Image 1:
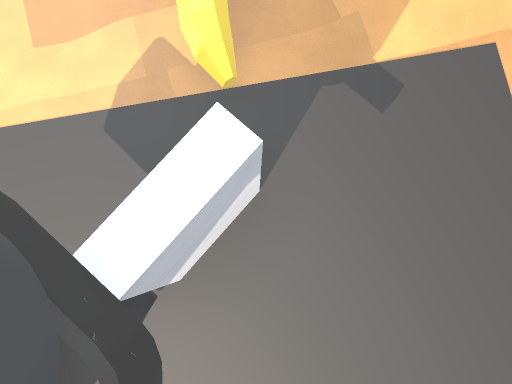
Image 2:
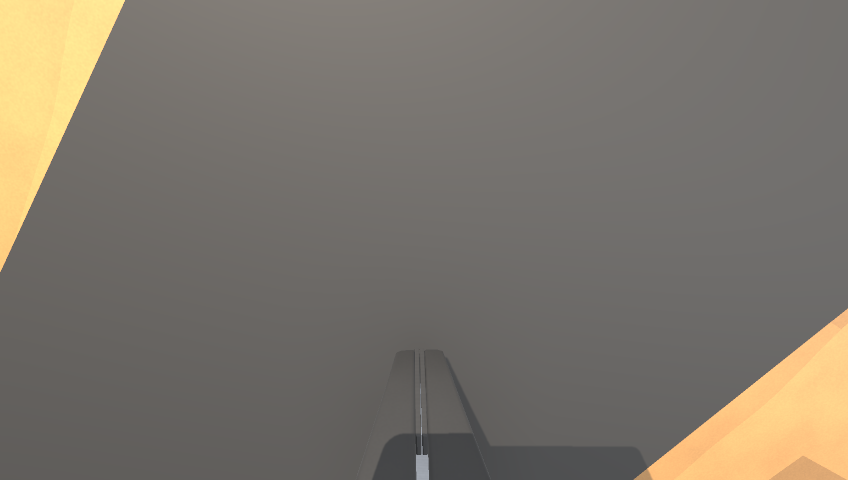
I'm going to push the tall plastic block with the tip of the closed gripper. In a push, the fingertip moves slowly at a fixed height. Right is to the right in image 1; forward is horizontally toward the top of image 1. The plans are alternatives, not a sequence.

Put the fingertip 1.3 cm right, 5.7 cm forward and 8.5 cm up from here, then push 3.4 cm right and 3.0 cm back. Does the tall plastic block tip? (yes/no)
yes

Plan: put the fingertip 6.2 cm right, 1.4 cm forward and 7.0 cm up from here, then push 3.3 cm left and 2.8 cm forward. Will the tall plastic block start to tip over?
Yes
